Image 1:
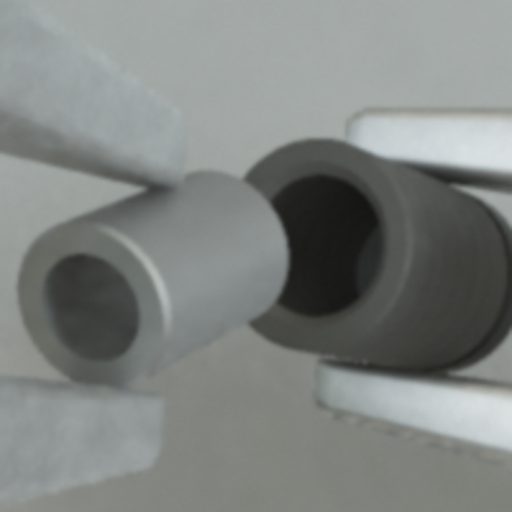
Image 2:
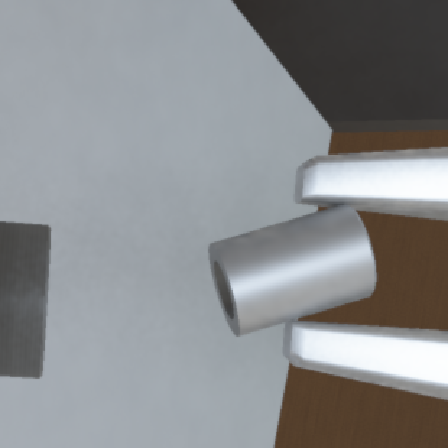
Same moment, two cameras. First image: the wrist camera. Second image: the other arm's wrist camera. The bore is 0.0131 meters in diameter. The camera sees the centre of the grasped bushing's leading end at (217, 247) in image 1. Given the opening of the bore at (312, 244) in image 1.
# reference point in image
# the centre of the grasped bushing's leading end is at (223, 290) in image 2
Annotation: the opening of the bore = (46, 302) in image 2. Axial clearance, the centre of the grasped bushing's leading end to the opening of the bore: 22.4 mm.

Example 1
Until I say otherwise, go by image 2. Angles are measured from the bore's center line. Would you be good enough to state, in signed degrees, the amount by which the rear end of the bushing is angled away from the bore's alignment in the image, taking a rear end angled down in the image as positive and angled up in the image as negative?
-20.7°
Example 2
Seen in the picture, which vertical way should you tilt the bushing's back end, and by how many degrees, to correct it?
Down, 20.7°
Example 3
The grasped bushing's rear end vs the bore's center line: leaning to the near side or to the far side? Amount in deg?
Near side, 0.2 degrees
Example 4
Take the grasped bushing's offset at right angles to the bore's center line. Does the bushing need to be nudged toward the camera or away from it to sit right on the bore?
Away from it
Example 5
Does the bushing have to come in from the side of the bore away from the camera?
No
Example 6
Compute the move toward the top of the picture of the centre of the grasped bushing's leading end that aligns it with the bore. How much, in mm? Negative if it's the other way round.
-3.2
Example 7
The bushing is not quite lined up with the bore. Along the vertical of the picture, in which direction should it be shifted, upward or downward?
Downward
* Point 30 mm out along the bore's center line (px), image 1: (132, 192)
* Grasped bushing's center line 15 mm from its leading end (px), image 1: (116, 295)
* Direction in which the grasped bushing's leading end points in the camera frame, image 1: [0.30, -0.35, 0.89]
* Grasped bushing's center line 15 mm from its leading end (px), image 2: (333, 257)
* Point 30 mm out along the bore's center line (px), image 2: (274, 318)
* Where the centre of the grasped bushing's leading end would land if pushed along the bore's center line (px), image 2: (48, 277)
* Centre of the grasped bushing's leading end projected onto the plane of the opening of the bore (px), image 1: (341, 280)
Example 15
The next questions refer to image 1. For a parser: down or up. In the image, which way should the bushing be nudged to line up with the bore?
up
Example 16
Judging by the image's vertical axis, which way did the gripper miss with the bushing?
Down
